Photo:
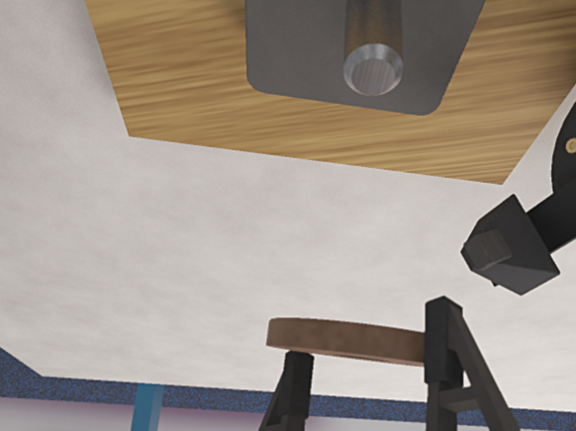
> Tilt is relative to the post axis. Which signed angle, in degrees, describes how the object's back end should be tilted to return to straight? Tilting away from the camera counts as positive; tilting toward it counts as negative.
-17°
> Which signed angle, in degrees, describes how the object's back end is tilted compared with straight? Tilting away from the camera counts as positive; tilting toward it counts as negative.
+17°
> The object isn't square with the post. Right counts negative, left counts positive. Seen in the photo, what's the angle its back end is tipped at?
6°
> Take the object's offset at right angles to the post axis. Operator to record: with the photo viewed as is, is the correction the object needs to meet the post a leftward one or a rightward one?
Rightward
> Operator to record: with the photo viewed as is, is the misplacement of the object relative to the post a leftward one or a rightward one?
Leftward
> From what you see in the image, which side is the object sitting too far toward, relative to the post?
The left
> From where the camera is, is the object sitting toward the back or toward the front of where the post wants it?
back
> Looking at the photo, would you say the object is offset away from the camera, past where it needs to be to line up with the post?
Yes
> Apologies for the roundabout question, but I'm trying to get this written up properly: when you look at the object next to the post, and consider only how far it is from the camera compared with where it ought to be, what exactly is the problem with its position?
It's too far from the camera
